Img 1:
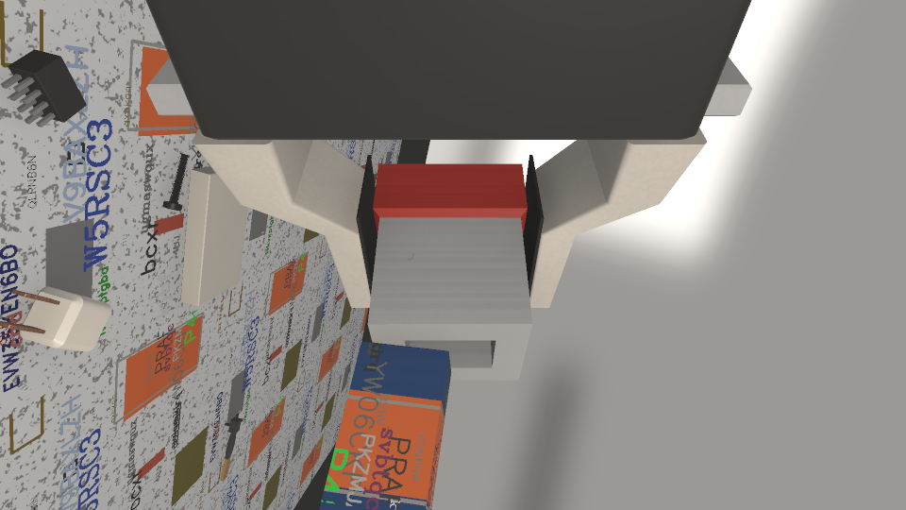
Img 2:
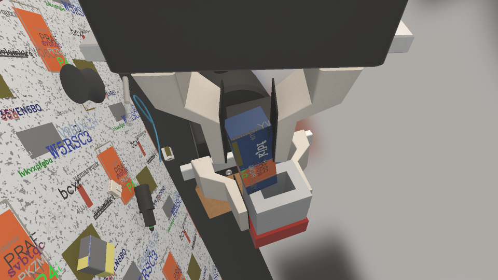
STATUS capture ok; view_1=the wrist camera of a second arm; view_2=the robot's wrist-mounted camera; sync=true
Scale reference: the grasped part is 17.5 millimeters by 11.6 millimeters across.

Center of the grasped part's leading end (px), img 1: [408, 357]
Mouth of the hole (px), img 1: [450, 354]
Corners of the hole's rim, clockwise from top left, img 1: [404, 340], [496, 340], [492, 367], [408, 367]
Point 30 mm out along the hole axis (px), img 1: [450, 506]
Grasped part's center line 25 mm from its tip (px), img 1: [382, 487]
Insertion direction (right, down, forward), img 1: [0.00, -0.79, 0.61]
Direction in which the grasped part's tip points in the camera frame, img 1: [0.14, -0.83, 0.54]
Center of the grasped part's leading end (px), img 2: [258, 180]
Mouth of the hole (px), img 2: [275, 184]
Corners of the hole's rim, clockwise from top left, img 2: [256, 180], [286, 171], [296, 189], [264, 199]
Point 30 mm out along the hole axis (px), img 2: [279, 151]
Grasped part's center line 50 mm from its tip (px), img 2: [247, 126]
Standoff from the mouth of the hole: 2.7 mm
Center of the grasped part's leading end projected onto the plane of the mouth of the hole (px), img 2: [258, 183]
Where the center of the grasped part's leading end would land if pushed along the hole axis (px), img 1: [408, 345]

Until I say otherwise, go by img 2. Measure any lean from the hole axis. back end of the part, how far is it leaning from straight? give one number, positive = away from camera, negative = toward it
-7°

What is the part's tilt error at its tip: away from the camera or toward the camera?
The tip is off by 7° away from the camera.

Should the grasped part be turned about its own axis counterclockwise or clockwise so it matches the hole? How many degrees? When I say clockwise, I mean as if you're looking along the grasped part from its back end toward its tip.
Clockwise, 2°

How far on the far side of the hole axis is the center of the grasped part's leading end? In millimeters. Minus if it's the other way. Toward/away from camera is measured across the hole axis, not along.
+0.4

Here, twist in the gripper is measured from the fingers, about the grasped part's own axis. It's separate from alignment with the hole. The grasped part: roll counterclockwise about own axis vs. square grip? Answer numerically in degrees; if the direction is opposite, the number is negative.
+20

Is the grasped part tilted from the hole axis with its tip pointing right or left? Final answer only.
Right

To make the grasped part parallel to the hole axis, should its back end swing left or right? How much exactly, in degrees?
Right, 5°
